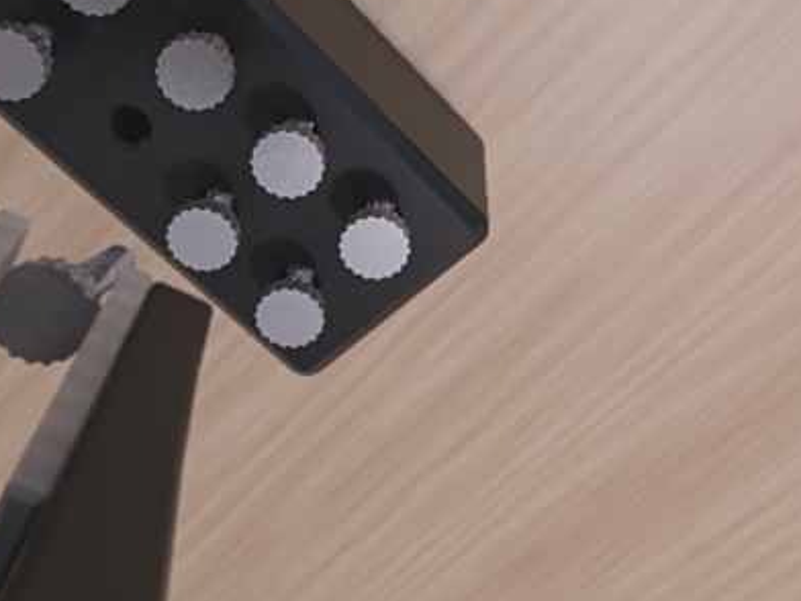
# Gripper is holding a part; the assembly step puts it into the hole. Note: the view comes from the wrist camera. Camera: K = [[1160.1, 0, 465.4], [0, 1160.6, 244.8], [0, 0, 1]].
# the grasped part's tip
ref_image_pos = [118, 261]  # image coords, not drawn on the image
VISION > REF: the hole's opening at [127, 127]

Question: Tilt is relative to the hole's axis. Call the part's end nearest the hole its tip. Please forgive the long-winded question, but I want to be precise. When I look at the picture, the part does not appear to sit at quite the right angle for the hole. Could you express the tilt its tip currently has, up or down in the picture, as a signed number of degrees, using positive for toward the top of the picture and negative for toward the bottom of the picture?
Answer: -17°
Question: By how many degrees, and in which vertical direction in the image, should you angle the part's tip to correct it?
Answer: 17° up
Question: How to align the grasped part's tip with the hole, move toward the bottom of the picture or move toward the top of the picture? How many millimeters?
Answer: up, 1.8 mm
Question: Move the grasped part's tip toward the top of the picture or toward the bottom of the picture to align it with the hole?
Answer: up
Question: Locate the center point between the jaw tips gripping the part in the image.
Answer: [58, 289]
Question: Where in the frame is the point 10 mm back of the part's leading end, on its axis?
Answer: [83, 284]
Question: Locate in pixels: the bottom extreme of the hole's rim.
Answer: [130, 144]
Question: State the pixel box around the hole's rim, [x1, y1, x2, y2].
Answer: [108, 109, 146, 144]
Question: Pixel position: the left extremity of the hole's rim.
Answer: [108, 127]
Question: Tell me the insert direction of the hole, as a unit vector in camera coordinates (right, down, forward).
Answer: [-0.01, -0.45, 0.89]
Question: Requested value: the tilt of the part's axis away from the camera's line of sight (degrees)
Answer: 18°
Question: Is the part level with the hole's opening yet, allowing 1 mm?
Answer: no
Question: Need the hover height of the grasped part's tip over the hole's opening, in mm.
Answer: 26.7 mm
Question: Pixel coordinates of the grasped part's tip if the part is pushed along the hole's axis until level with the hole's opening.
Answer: [184, 143]
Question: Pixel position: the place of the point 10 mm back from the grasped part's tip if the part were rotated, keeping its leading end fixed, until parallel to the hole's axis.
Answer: [85, 321]
